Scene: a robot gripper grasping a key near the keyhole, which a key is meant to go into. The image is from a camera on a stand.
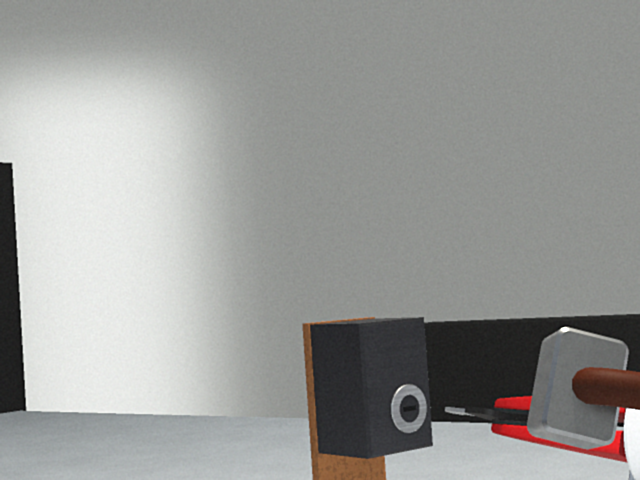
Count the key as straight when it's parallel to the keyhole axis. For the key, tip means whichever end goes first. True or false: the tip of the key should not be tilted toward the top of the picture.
True

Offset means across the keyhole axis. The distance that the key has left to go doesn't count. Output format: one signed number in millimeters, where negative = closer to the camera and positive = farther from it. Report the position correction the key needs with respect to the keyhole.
-9.1

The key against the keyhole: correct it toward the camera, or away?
toward the camera

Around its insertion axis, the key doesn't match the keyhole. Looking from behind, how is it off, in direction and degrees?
Clockwise by 20°

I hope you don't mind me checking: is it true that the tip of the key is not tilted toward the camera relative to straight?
Yes

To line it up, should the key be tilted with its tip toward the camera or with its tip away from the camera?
Tilt it 8° with its tip toward the camera.
